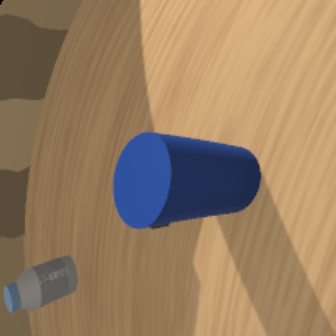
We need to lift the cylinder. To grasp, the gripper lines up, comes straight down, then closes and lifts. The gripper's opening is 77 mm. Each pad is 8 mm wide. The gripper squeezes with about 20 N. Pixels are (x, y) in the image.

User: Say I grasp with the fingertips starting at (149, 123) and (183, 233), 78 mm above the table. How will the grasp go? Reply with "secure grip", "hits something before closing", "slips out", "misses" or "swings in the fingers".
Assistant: secure grip
